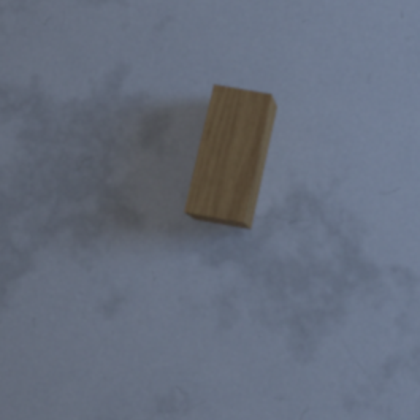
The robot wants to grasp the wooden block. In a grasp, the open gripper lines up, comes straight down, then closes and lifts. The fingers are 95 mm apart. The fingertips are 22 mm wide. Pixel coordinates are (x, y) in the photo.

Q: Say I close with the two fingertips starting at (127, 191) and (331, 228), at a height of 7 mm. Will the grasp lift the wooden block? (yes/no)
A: yes
